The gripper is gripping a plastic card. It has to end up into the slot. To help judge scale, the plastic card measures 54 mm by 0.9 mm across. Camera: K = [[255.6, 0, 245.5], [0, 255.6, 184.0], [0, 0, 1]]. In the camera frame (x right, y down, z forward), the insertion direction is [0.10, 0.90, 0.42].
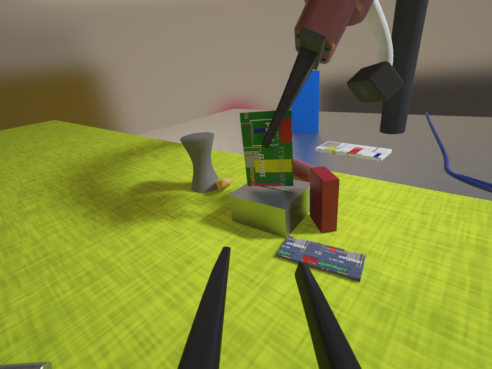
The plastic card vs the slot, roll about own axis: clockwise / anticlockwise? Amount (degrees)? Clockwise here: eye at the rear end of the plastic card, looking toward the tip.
Anticlockwise, 24.4°

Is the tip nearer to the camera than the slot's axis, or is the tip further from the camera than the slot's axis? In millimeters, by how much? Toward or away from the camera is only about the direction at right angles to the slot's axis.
Can't tell exactly from this view: somewhere between 1.0 mm nearer and 11.0 mm further. A closer look or another angle would help.

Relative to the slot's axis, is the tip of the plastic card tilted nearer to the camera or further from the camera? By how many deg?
0.0°
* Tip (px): [270, 186]
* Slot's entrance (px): [272, 188]
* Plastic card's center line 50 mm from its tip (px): [267, 144]
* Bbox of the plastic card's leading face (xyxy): [248, 185, 292, 186]
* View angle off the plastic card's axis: 64.1°
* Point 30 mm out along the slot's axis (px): [270, 164]
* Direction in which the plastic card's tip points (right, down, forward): [0.10, 0.90, 0.42]
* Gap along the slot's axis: 2.9 mm
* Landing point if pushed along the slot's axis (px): [270, 188]
